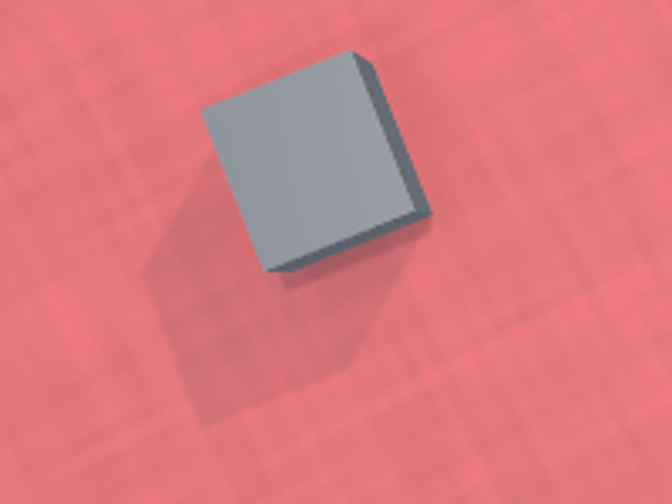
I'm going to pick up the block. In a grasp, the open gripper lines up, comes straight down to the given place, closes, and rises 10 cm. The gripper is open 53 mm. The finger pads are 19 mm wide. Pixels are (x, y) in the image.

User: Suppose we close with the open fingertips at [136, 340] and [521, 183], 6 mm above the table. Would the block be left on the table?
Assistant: No
